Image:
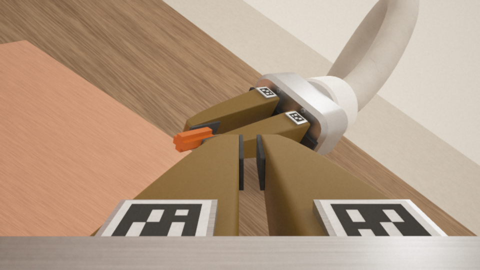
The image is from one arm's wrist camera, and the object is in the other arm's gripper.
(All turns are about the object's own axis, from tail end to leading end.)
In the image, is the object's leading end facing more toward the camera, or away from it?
toward
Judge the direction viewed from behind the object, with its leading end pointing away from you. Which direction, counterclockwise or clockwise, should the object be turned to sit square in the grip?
counterclockwise
